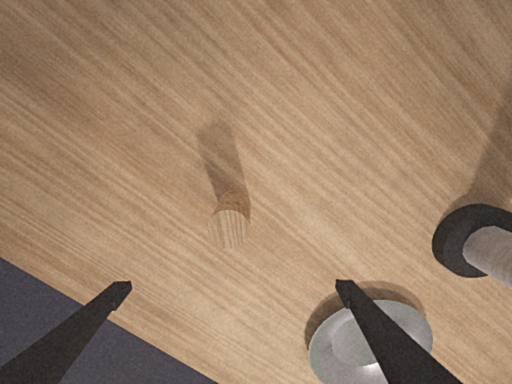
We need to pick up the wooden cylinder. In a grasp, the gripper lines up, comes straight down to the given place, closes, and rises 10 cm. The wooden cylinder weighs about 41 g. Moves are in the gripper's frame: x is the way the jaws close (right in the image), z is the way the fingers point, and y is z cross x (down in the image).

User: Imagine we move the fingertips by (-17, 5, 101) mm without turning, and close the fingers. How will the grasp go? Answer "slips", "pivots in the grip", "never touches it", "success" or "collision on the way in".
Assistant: success

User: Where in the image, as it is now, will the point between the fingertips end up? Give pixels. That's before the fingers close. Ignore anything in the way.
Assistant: (225, 217)
